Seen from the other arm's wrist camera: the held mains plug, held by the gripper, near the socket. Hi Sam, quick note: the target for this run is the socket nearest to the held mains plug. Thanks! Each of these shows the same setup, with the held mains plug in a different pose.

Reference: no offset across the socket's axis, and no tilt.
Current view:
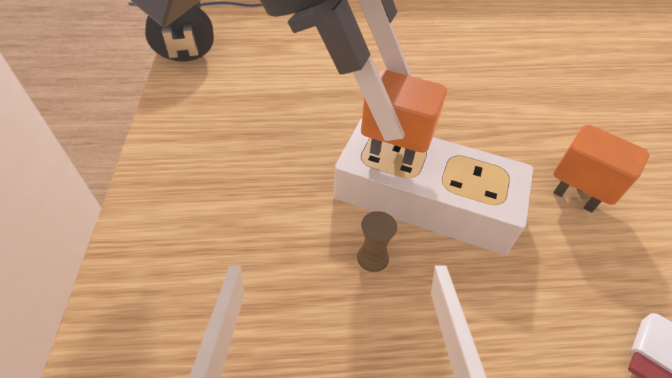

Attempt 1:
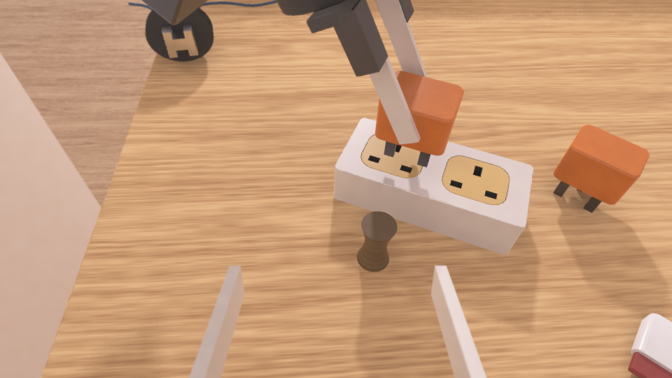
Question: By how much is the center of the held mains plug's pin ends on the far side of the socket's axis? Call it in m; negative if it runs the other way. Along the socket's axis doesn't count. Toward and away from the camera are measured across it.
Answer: -0.002
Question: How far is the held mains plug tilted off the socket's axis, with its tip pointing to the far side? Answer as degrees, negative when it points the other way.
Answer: 4
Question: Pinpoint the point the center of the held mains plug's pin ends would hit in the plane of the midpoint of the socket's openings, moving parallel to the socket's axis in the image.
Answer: (407, 158)
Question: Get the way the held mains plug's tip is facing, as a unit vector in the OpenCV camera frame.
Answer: [-0.01, 0.59, 0.81]

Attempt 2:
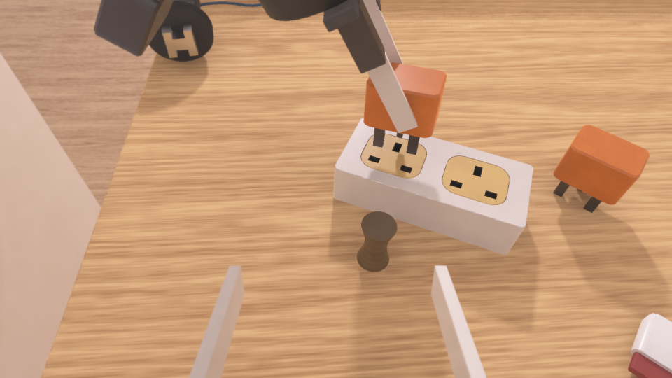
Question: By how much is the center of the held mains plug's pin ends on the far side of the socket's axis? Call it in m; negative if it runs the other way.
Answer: 0.004
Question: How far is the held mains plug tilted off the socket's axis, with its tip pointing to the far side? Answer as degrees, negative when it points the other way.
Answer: -7
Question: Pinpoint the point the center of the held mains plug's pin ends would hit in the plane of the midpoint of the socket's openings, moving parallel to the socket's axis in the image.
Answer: (396, 150)
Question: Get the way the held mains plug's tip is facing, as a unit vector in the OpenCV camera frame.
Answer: [-0.02, 0.72, 0.69]

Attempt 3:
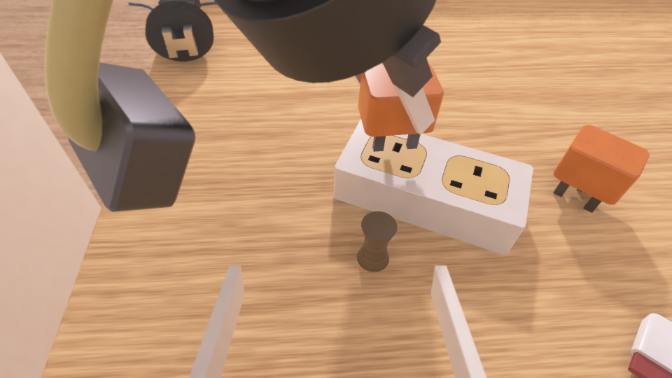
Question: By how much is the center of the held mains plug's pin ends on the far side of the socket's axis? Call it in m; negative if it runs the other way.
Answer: 0.002
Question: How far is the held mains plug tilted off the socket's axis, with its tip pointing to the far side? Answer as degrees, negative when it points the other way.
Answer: 0
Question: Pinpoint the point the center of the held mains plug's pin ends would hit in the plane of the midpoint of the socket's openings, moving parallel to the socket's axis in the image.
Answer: (389, 151)
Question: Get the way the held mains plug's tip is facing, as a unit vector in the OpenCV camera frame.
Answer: [-0.04, 0.64, 0.77]

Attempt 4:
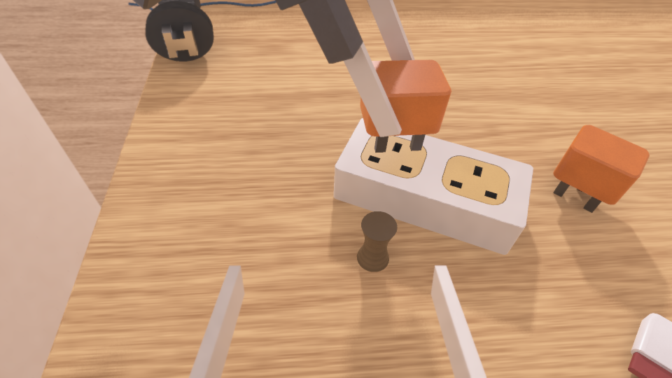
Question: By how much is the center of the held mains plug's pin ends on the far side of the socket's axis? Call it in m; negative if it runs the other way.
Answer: -0.008
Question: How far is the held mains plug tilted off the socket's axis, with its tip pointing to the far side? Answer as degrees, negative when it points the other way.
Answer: -1
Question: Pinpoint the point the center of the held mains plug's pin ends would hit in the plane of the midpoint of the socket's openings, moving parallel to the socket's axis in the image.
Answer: (389, 162)
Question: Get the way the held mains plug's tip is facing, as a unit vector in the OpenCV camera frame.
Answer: [-0.05, 0.65, 0.76]

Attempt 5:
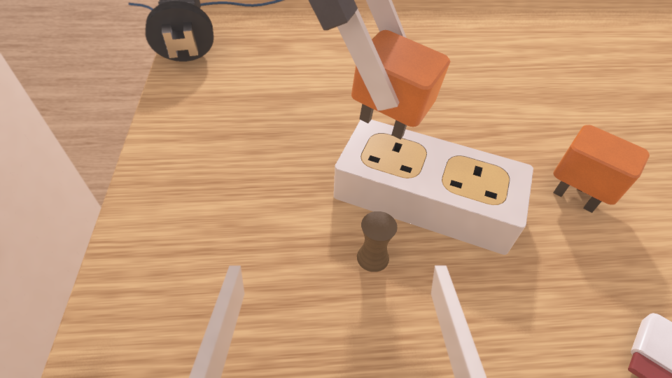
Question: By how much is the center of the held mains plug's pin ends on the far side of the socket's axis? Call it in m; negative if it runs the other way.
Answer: -0.002
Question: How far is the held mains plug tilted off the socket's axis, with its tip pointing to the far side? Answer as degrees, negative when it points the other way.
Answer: 4
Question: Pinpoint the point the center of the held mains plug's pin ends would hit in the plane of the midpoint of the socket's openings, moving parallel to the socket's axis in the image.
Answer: (382, 154)
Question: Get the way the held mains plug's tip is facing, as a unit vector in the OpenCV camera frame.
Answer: [-0.09, 0.57, 0.82]

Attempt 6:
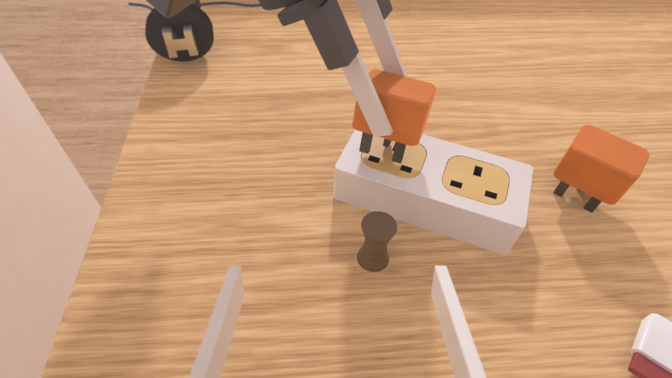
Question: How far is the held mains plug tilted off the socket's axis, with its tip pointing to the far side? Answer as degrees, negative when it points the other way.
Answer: -12
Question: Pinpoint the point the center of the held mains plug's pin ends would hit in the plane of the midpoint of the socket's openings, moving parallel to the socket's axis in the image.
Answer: (383, 153)
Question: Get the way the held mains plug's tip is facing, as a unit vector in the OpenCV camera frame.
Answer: [-0.12, 0.77, 0.62]

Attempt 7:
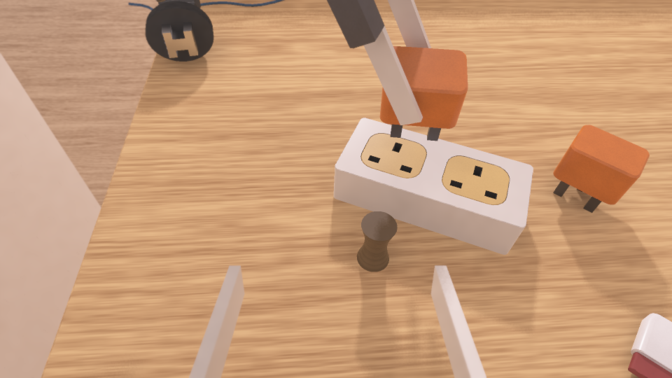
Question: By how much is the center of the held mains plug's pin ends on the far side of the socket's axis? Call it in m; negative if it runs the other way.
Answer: 0.000
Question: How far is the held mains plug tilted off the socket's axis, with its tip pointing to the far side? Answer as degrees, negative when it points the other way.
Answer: 9
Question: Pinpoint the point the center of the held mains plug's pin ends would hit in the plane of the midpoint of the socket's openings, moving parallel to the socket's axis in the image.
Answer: (406, 157)
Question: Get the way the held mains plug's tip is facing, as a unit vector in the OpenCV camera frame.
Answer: [0.02, 0.52, 0.86]
